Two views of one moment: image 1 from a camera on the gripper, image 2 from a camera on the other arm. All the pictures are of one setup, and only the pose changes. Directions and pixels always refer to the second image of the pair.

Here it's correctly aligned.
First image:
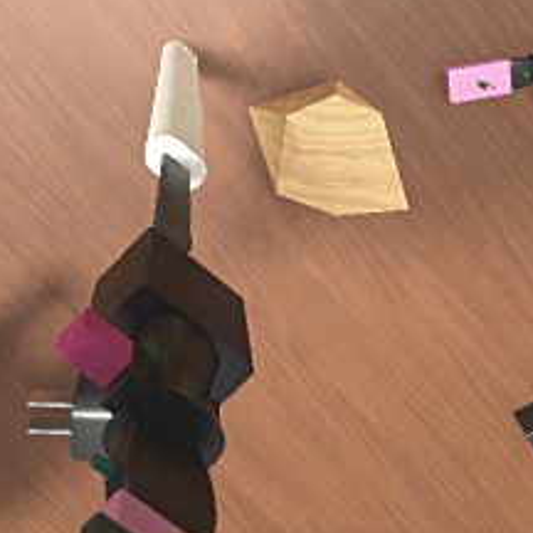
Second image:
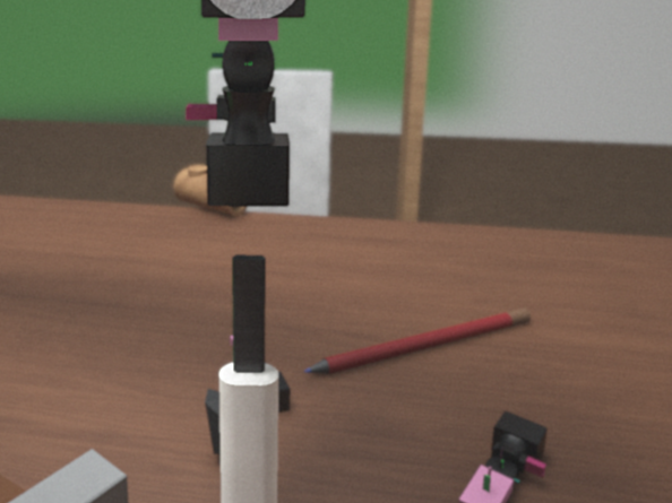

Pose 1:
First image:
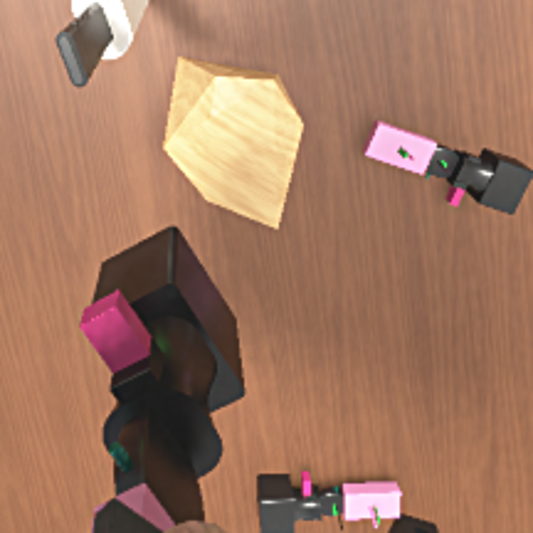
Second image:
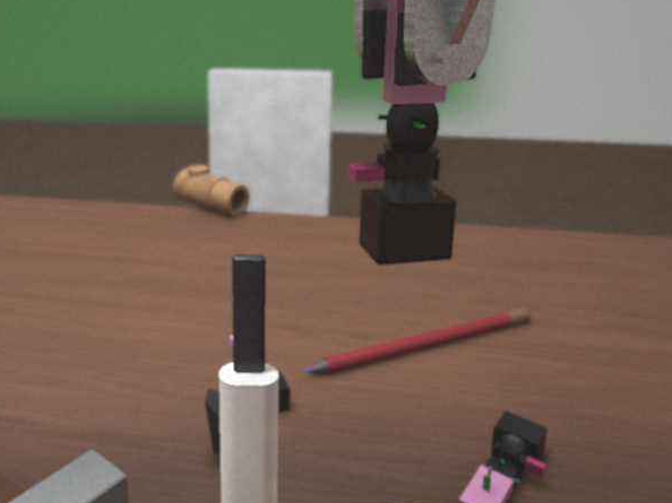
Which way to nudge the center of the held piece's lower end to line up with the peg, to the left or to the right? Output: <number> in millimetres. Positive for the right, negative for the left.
-34.6
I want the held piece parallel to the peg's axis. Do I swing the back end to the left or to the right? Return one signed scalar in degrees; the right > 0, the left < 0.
-0.1
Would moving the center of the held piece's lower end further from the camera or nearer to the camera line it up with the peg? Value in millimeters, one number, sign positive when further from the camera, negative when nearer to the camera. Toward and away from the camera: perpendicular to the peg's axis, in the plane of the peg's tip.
-5.1
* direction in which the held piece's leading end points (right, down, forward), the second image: [0.00, 0.97, 0.25]

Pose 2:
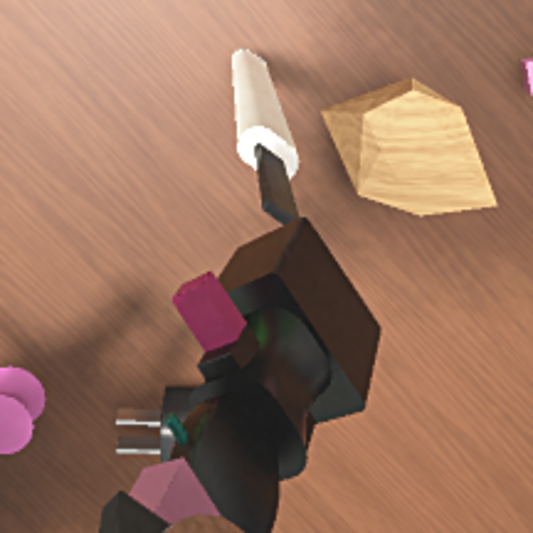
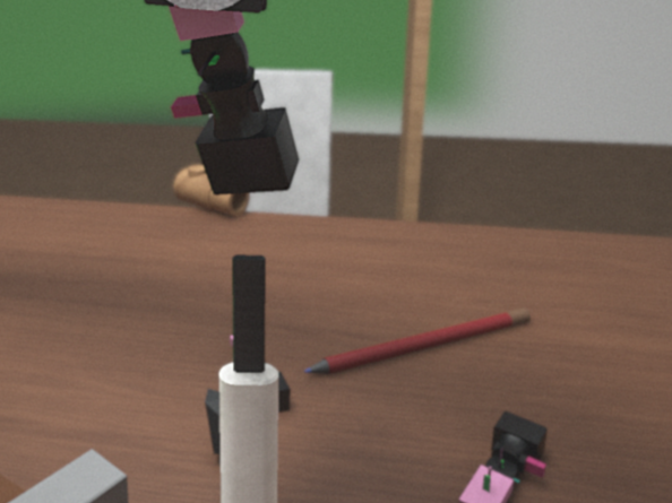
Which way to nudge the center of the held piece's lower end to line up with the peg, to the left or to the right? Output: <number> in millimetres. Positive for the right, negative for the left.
-1.8
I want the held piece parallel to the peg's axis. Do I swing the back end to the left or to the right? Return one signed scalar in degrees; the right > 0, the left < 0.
14.6
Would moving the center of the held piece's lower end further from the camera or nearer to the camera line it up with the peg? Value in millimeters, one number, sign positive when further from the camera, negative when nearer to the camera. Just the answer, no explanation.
-0.1
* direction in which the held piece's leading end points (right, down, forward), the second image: [0.26, 0.84, 0.48]

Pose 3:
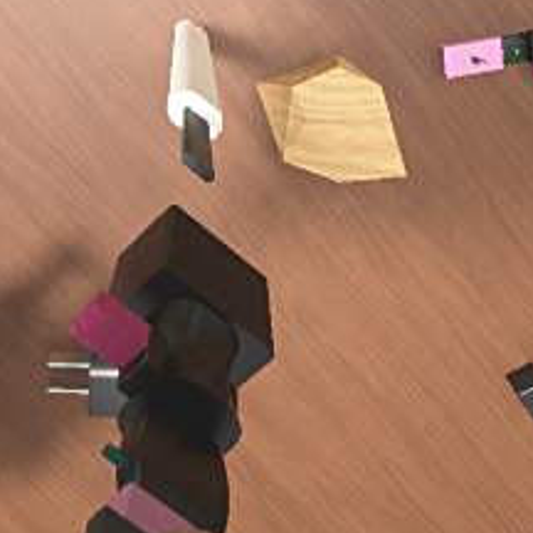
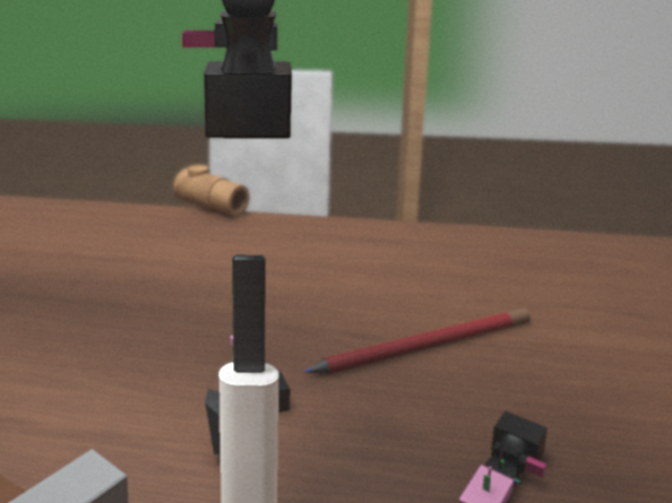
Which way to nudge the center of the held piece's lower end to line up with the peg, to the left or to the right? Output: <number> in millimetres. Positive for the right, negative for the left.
0.0
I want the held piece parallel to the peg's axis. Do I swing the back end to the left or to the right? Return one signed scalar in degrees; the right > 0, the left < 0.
0.0
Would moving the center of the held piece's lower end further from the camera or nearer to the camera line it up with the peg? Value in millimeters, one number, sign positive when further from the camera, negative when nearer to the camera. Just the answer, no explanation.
1.9
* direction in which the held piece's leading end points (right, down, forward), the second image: [0.00, 0.94, 0.34]

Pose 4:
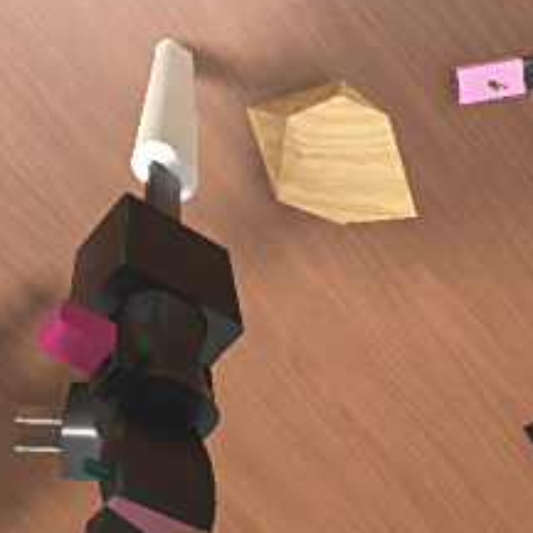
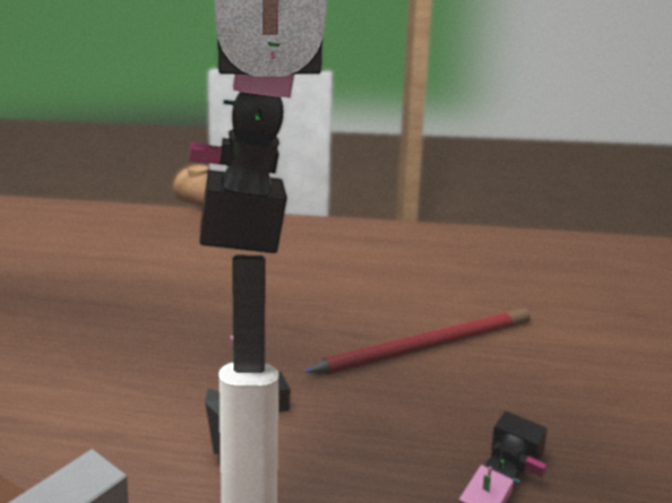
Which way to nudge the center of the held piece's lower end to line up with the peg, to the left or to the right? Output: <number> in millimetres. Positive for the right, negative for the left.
2.5
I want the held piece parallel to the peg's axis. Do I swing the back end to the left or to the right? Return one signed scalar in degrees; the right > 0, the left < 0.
-8.6
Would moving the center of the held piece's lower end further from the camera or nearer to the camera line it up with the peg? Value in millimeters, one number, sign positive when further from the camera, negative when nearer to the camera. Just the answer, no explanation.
-2.3
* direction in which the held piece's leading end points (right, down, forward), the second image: [-0.15, 0.94, 0.31]
